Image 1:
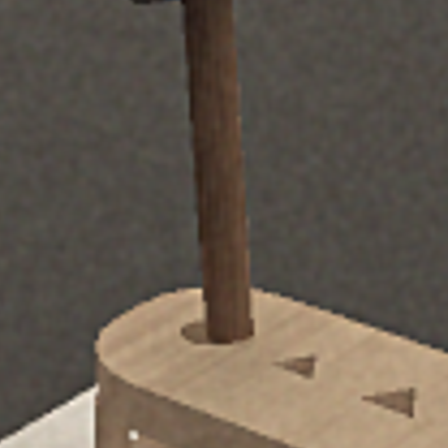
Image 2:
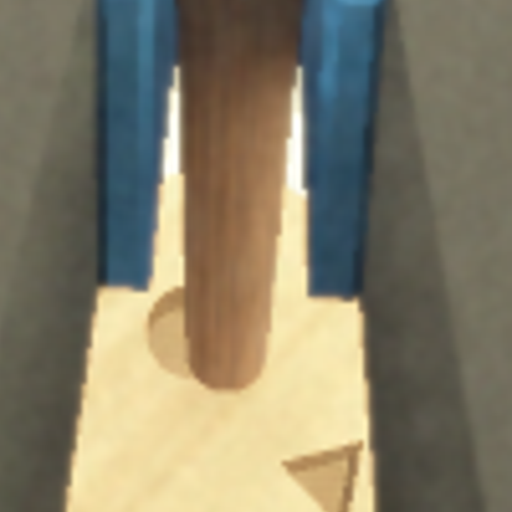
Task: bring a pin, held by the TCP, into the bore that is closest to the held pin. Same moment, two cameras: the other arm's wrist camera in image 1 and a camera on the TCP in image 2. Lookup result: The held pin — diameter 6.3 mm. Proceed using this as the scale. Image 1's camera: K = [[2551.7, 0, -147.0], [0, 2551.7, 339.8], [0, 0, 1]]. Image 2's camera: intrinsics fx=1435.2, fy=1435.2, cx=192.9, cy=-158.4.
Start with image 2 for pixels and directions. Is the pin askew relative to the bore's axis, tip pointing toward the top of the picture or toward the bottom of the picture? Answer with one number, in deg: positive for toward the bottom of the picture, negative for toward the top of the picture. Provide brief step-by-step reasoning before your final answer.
Tip at [226, 350]
30 mm back along its center line: [232, 188]
If it were straight, that would be at [268, 222]
The difference has a component of 34.3 px toward the top of the picture
At about 16.12 px/mm, that's 34.3 / 16.12 = 2.1 mm
Its upper end leans asin(2.1 / 30) = 4° that way, so its tip points toward the bottom of the picture
So: +4
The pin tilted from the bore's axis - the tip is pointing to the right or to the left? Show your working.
Tip at [226, 350]
30 mm back along its center line: [232, 188]
If it were straight, that would be at [268, 222]
The difference has a component of 34.2 px to the left
At about 16.49 px/mm, that's 34.2 / 16.49 = 2.1 mm
Its upper end leans asin(2.1 / 30) = 4° that way, so its tip points to the right
So: Right
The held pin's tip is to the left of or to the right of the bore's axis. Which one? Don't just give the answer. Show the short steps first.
Tip at [226, 350], bore at [191, 331]
Gap along the axis ≈ 0.5 mm
Pushed straight in, it lands at [226, 352]
Its miss has a component of 34.3 px to the right
Scale that way ≈ 12.81 px/mm
Offset = 34.3 / 12.81 = 2.7 mm
So: Right
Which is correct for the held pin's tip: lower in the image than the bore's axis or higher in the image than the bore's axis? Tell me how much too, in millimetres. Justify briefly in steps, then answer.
Tip at [226, 350], bore at [191, 331]
Gap along the axis ≈ 0.5 mm
Pushed straight in, it lands at [226, 352]
Its miss has a component of 20.8 px toward the bottom of the picture
Scale that way ≈ 13.17 px/mm
Offset = 20.8 / 13.17 = 1.6 mm
So: Lower, 1.6 mm
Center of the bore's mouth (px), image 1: [207, 332]
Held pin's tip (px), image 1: [229, 333]
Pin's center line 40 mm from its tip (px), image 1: [210, 45]
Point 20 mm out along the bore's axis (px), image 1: [210, 195]
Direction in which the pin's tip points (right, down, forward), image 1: [0.12, 0.91, 0.40]
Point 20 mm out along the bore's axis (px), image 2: [210, 250]
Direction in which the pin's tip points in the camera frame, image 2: [0.01, 0.61, 0.79]
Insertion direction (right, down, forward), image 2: [-0.06, 0.55, 0.83]
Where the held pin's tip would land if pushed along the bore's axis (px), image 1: [229, 336]
